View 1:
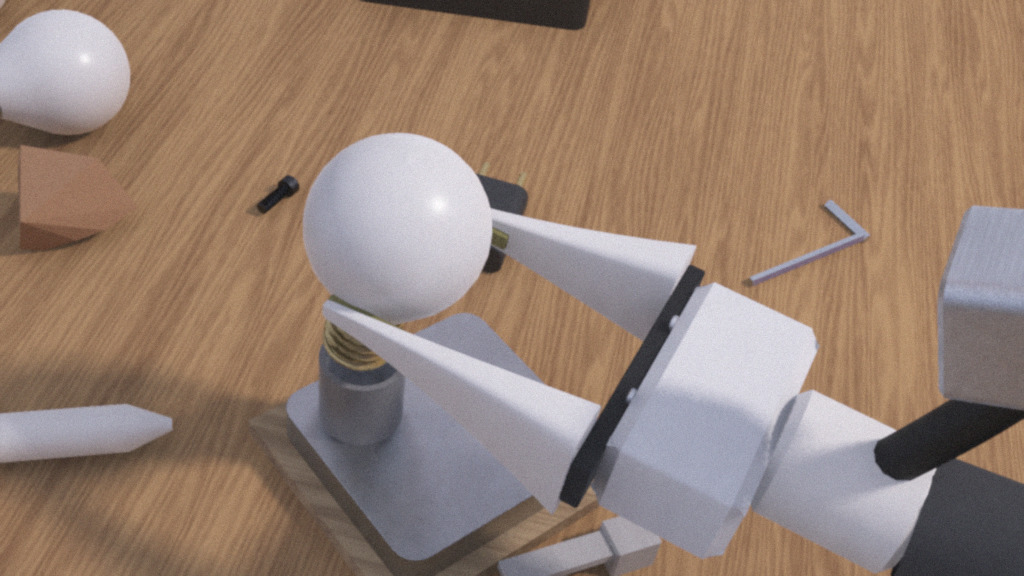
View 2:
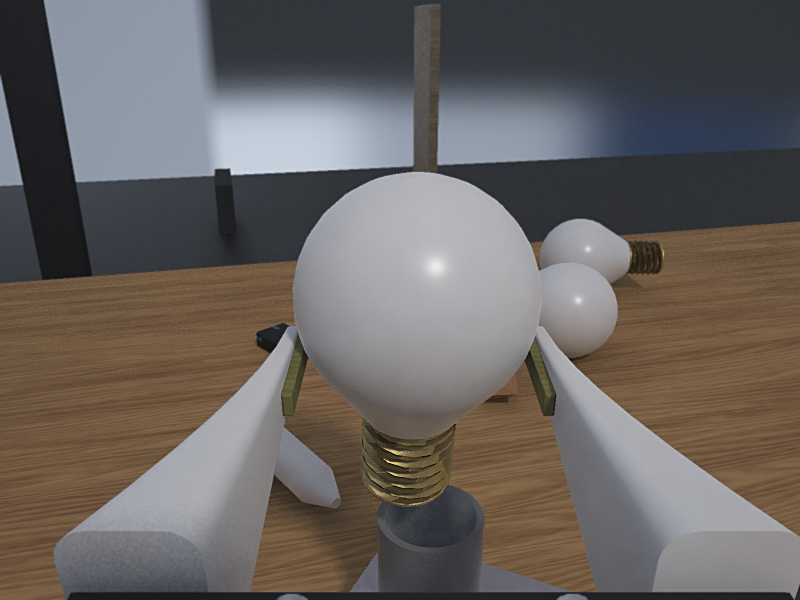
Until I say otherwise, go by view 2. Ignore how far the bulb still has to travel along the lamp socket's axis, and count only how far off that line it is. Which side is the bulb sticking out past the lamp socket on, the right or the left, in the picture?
left

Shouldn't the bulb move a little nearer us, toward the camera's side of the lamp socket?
No

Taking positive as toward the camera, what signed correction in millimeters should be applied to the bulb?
-2.1 mm

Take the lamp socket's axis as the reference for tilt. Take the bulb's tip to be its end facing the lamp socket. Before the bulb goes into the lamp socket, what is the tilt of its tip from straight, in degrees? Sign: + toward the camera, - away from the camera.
-11°

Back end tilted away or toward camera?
toward

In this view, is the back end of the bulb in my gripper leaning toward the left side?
No
